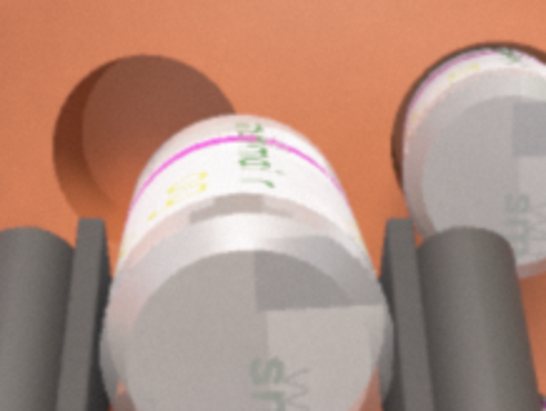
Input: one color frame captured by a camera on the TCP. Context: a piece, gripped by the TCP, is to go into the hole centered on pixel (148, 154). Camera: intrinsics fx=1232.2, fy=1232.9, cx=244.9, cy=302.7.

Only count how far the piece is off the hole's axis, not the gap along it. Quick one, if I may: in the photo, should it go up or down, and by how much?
Up, 1.3 mm

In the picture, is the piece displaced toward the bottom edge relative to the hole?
Yes

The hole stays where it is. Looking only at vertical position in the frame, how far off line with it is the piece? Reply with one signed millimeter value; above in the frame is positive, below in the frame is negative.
-1.3 mm

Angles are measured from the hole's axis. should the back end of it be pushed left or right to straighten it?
left

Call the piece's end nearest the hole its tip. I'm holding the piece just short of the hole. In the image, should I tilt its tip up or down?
Down

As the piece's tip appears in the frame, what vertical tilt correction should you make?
Tip tilted down

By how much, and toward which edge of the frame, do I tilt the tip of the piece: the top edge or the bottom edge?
4° toward the bottom edge

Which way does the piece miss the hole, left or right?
right
